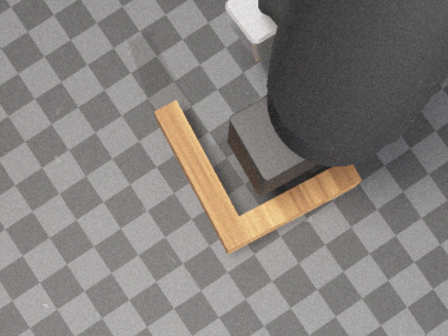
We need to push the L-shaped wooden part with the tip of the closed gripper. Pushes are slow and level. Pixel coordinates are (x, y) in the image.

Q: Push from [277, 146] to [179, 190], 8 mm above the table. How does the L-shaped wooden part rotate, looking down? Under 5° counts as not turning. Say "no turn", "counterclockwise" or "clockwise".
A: counterclockwise
